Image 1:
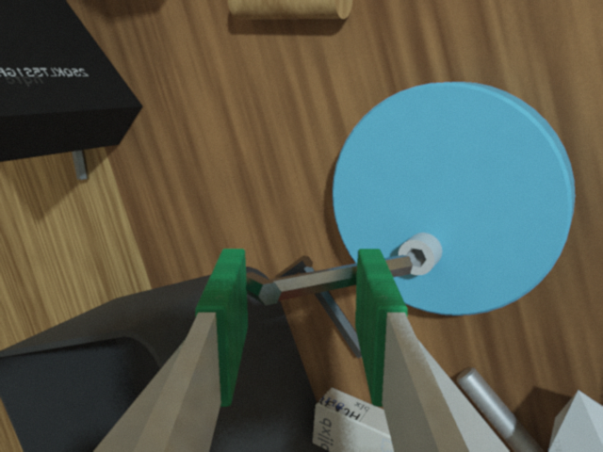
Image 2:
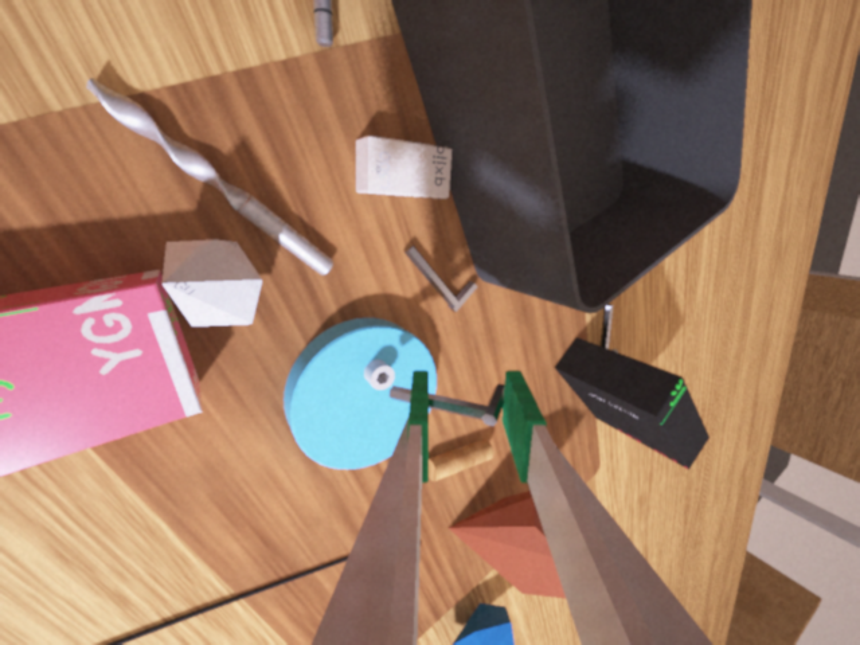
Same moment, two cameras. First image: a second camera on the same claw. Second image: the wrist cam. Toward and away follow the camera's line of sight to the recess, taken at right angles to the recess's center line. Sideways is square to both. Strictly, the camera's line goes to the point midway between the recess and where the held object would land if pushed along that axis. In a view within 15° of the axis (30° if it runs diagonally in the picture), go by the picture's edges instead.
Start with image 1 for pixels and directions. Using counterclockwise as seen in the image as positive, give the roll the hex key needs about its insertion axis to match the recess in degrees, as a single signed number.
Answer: -13

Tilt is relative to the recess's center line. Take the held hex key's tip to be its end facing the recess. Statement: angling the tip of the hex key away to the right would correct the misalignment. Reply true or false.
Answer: false

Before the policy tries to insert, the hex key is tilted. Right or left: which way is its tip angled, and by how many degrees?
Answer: Right, 35 degrees

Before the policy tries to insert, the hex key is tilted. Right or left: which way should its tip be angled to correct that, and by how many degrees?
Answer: Left, 35 degrees

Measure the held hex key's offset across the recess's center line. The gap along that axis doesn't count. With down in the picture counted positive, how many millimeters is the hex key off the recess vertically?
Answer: -1.7 mm

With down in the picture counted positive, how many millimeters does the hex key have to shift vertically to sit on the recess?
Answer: 1.7 mm

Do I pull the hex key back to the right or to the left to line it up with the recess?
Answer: left

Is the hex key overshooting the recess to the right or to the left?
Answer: right
